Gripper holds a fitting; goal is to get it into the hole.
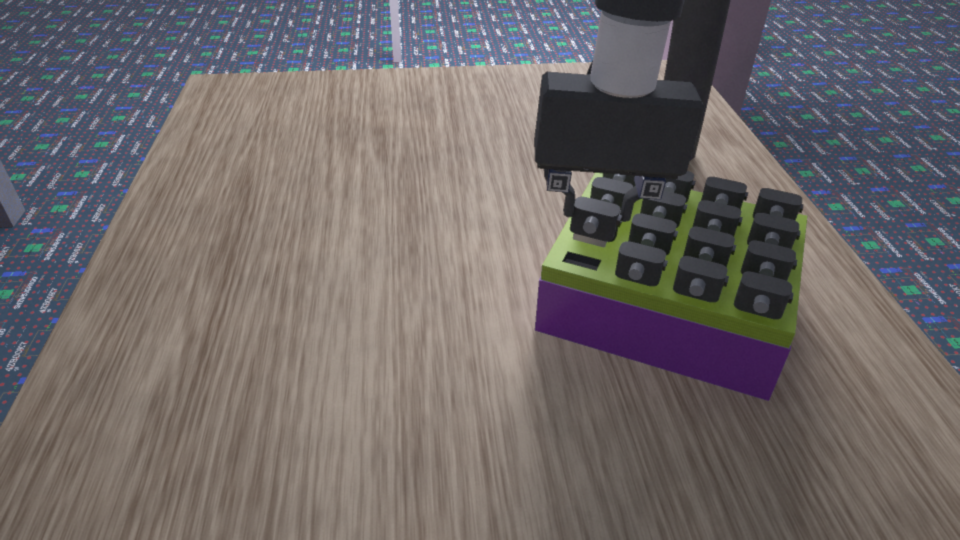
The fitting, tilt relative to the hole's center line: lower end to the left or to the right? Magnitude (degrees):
3° left

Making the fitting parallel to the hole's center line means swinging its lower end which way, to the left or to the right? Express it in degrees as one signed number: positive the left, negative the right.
-3

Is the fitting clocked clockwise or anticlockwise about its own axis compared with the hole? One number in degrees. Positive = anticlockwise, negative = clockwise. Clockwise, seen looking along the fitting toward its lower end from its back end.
2

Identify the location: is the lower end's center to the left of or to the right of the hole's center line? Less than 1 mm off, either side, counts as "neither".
Right

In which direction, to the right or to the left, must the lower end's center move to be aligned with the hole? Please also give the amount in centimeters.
0.46 cm left

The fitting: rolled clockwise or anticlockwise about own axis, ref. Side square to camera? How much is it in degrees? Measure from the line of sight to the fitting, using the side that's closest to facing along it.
7° clockwise

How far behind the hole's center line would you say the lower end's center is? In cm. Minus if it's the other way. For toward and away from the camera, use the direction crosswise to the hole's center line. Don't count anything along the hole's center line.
0.40

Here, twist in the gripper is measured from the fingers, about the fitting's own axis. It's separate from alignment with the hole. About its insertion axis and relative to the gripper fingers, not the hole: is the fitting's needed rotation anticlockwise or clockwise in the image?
anticlockwise
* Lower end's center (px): (590, 239)
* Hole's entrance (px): (581, 260)
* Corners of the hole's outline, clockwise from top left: (567, 251), (601, 259), (596, 270), (561, 261)
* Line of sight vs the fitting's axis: 56°
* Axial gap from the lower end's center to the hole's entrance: 1.99 cm
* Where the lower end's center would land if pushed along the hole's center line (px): (587, 258)
